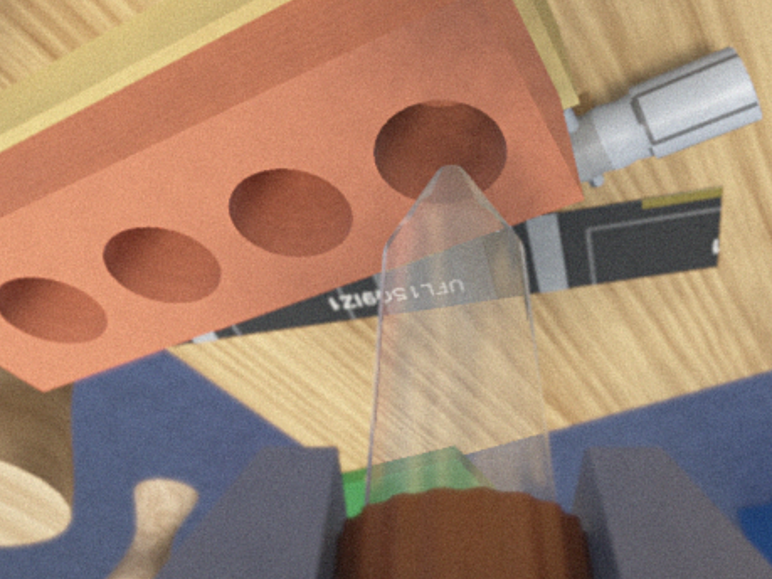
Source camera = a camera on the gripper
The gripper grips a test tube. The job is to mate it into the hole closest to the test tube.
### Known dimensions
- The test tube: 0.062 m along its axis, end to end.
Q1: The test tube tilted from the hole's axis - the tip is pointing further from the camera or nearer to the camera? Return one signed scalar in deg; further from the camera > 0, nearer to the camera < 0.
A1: 0
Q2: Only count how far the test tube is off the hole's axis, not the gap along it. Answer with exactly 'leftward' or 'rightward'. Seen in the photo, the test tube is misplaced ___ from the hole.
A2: rightward
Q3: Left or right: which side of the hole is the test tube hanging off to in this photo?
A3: right
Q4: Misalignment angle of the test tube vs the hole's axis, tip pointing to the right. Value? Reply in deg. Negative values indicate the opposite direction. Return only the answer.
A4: 0
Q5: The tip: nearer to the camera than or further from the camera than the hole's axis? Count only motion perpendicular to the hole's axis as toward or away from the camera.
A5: nearer
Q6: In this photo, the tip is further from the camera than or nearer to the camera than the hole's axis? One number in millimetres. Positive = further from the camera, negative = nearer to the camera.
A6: -5
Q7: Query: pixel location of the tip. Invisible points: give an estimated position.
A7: (450, 176)
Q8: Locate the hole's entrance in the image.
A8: (440, 155)
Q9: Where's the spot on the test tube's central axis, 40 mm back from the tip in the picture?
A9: (458, 456)
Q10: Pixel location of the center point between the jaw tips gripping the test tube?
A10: (459, 494)
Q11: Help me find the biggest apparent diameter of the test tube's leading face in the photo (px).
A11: 31 px
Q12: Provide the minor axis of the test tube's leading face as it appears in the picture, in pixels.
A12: 23 px
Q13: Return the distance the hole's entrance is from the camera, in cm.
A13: 10.7 cm
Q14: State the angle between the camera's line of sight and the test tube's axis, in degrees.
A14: 41°
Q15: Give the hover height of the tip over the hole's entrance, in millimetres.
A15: 11 mm
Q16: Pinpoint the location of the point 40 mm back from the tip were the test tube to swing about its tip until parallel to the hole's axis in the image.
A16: (458, 456)
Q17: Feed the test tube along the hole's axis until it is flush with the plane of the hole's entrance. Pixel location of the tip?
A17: (449, 127)
